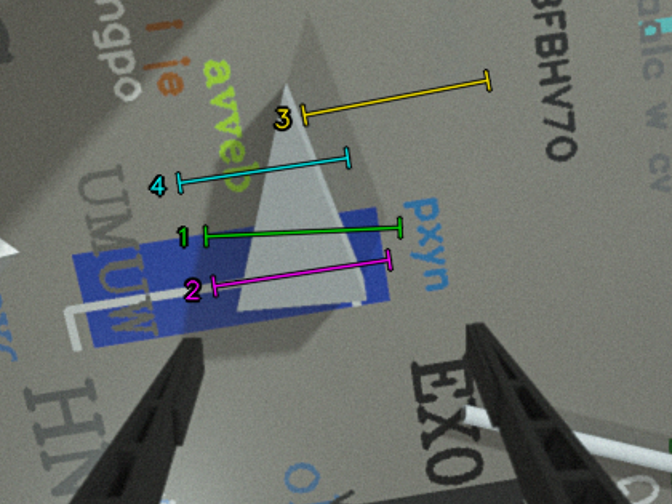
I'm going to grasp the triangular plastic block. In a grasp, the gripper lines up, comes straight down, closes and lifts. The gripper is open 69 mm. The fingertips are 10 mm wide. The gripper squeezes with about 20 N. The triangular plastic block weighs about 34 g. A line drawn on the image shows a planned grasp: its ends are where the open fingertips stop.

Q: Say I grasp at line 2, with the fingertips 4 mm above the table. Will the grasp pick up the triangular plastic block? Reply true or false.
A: true
